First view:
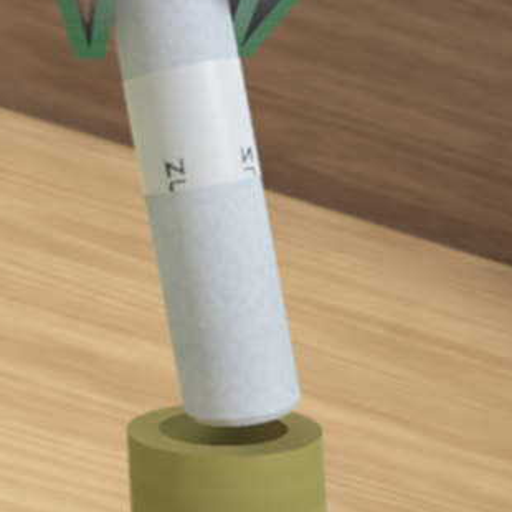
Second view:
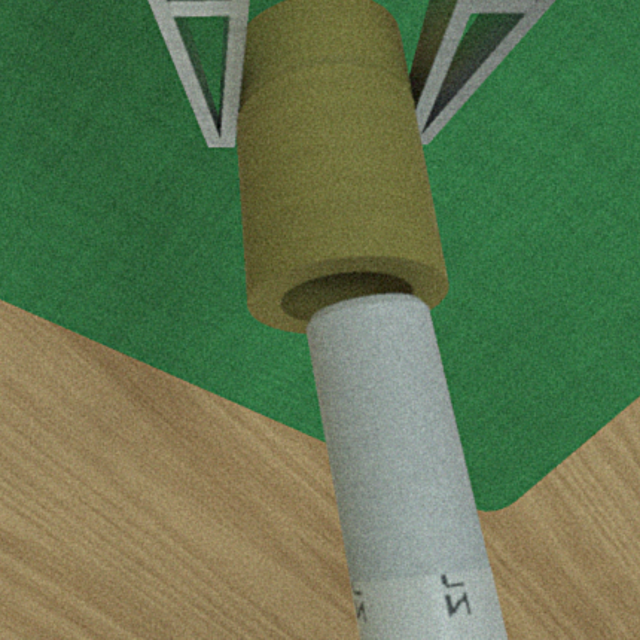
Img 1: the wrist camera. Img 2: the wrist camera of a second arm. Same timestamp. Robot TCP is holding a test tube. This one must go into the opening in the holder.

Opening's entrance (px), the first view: (222,427)
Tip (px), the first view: (242,408)
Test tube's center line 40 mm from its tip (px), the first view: (181,78)
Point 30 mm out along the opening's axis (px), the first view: (208,182)
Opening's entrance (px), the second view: (346,299)
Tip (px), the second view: (364,311)
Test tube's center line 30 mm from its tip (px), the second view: (424,603)
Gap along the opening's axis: 3 mm
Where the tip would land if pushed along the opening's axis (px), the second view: (361,288)
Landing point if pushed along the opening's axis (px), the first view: (243,433)
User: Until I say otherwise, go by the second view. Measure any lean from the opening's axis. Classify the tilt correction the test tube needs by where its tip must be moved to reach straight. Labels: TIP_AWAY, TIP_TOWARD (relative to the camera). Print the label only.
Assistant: TIP_AWAY
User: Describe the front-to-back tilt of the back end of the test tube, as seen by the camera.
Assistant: Leaning away from the camera
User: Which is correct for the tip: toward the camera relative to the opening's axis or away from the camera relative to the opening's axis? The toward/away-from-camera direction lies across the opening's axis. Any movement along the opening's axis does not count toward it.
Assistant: Toward
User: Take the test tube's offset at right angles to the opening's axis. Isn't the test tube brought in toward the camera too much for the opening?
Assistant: Yes
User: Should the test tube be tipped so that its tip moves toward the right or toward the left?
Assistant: Its tip should move toward the right.
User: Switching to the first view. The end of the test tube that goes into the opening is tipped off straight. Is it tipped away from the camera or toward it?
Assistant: away
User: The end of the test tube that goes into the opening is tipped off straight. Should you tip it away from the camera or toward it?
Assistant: toward
